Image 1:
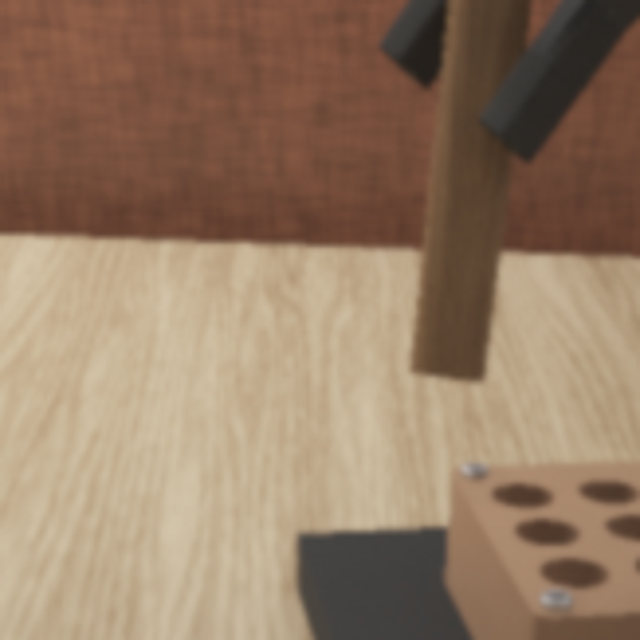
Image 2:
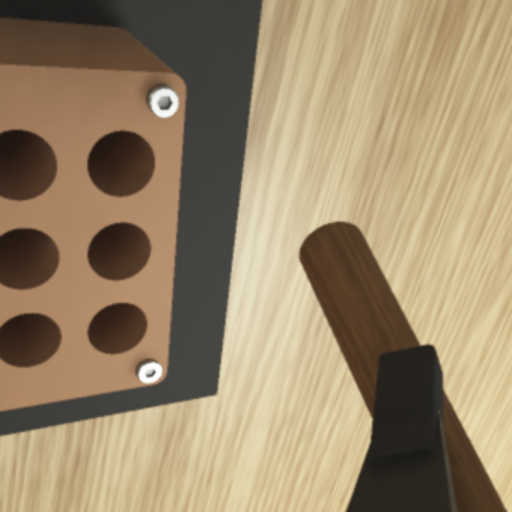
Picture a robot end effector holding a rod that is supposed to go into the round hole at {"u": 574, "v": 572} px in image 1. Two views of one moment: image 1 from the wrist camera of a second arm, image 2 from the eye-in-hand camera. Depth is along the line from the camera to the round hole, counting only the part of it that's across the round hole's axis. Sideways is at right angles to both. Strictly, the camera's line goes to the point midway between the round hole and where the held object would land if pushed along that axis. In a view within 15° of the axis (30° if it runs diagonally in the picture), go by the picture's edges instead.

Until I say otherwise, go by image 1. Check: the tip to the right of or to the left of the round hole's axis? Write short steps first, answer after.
Tip at (447, 377), round hole at (574, 572)
Gap along the axis ≈ 41.6 mm
Pushed straight in, it lands at (439, 579)
Its miss has a component of 134.2 px left
Scale that way ≈ 4.87 px/mm
Offset = 134.2 / 4.87 = 27.6 mm
=> left

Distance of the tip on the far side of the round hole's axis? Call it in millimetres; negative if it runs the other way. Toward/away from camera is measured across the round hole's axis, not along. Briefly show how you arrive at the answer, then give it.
Image 1: tip at (447, 377), round hole at (574, 572)
Image 2: tip at (331, 248), round hole at (122, 164)
Let g be the gap along the axis, d the offset away from image 1's camera, and s the offset to the right in image 1
s ≈ -27.6 mm
In image 1 it looks 34.3 mm out along the axis: 0.91 g + 0.41 d + 0.02 s = 34.3
In image 2 it looks 21.0 mm across the axis (right is positive): -0.84 d - 0.54 s = 21.0
Solving: g = 41.6 mm, d = -7.3 mm
=> -7.3

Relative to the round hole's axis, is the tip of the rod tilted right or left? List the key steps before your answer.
Tip at (447, 377)
50 mm back along its center line: (480, 91)
If it were straight, that would be at (457, 90)
The difference has a component of 20.4 px right
At about 5.72 px/mm, that's 20.4 / 5.72 = 3.6 mm
Its rear end leans asin(3.6 / 50) = 4° that way, so its tip points left
=> left

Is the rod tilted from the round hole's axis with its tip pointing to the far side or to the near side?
near side
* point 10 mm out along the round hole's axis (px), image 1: (578, 527)
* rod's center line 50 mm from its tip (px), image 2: (423, 436)
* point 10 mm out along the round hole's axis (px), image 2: (140, 184)
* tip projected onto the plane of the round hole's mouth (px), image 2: (241, 164)

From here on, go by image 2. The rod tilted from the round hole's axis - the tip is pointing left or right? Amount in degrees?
right, 16 degrees

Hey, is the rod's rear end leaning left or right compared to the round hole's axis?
left
